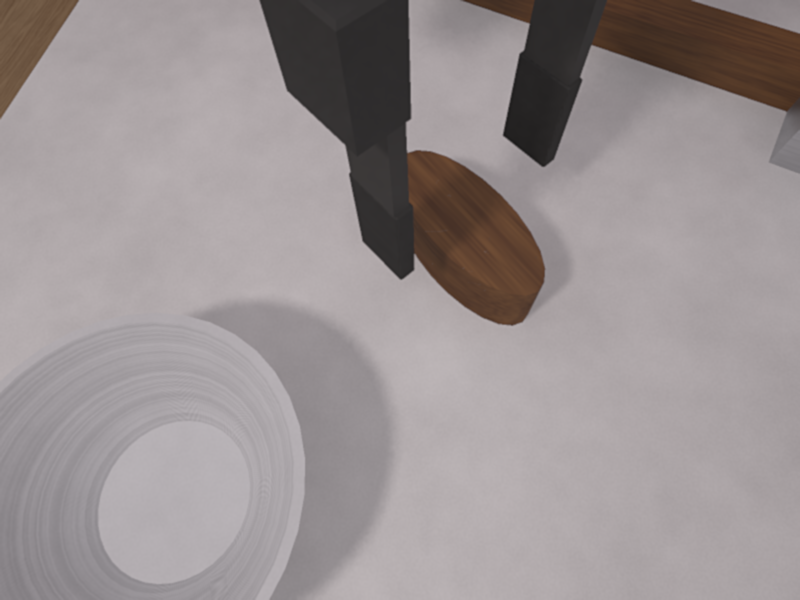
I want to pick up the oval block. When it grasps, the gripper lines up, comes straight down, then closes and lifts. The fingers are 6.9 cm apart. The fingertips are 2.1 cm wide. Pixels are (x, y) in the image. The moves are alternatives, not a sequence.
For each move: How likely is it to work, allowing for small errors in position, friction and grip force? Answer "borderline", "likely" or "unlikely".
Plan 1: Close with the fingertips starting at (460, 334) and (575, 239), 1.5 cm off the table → likely
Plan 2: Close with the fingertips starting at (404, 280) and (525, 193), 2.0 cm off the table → likely
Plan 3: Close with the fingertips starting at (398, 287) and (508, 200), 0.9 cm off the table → likely
